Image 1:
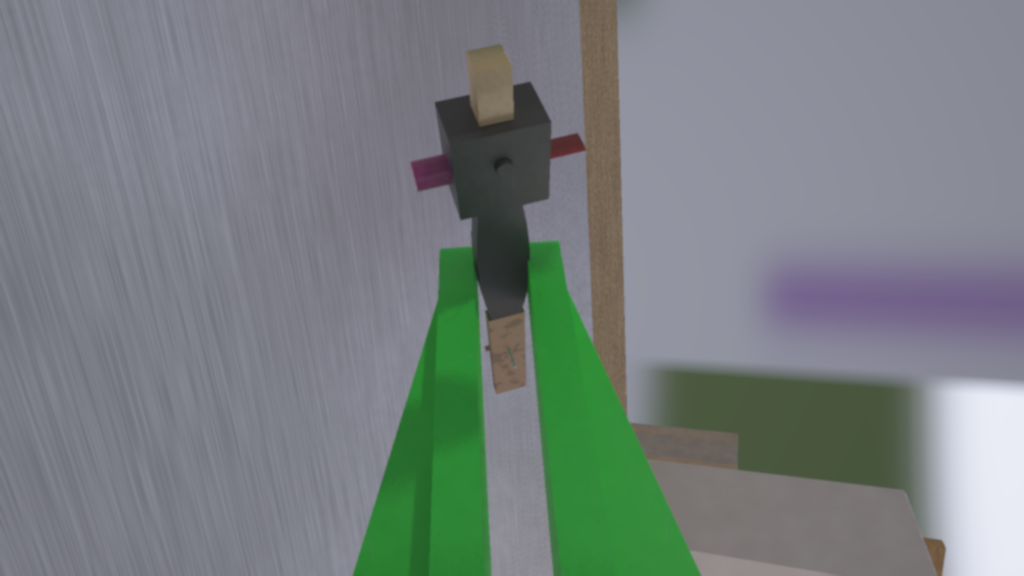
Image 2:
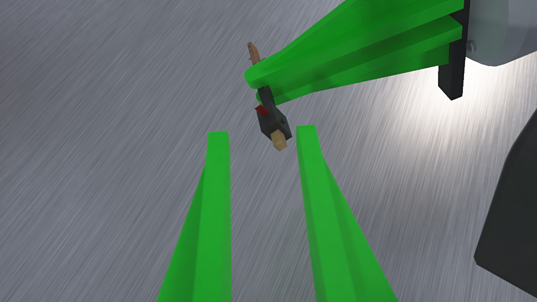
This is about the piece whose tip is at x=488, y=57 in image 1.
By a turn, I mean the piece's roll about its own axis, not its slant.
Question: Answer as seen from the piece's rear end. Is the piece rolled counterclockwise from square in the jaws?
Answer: No
